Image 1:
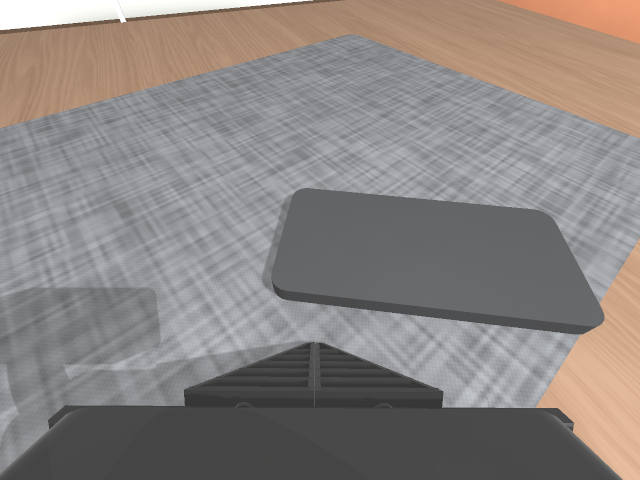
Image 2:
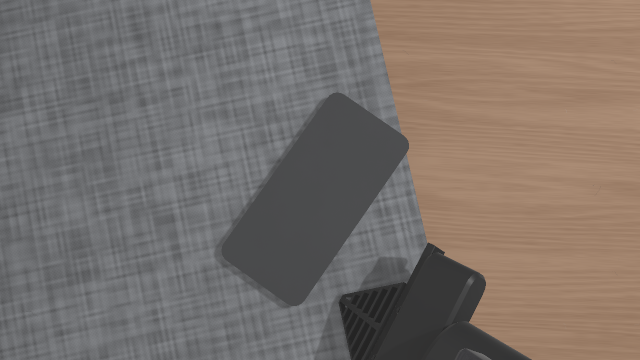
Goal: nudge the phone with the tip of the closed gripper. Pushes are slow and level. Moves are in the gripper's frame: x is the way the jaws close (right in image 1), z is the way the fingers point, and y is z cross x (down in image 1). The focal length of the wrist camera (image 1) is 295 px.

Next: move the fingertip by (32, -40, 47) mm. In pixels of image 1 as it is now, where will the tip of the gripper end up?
(375, 236)

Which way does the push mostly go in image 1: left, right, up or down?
up

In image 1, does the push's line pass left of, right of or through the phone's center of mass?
Left of it

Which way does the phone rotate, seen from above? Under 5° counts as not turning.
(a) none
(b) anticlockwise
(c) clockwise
c
